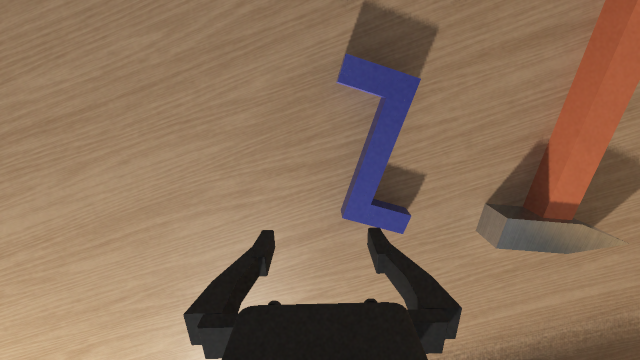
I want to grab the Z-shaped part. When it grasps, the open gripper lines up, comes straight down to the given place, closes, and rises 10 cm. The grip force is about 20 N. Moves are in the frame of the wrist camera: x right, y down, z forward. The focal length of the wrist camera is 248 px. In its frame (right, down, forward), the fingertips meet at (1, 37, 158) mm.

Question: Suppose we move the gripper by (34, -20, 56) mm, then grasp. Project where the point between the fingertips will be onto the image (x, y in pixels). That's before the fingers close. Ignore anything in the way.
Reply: (360, 198)

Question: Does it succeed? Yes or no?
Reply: Yes

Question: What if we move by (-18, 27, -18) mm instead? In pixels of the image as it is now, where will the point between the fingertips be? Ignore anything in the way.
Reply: (288, 293)

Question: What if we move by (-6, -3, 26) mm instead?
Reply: (312, 225)

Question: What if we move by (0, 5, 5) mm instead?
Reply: (321, 243)

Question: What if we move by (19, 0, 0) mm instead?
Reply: (350, 237)
